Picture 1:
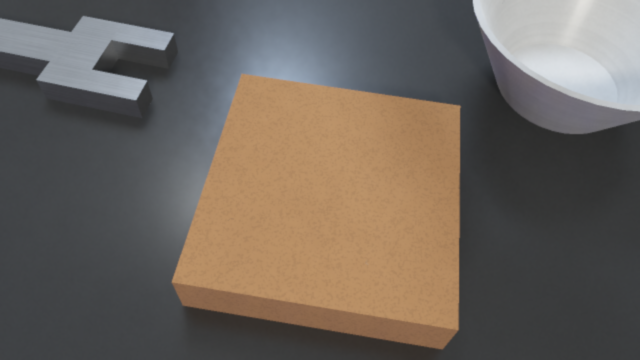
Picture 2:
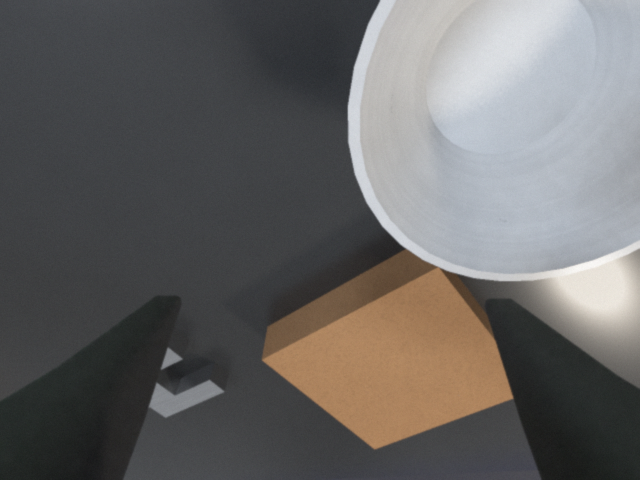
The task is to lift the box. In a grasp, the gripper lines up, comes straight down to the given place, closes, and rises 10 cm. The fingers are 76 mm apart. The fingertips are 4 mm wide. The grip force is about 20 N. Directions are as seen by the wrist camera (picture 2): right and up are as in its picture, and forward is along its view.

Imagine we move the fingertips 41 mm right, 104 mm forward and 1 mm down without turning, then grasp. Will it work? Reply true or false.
false

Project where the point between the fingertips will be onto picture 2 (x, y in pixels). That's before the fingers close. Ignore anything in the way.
(406, 272)
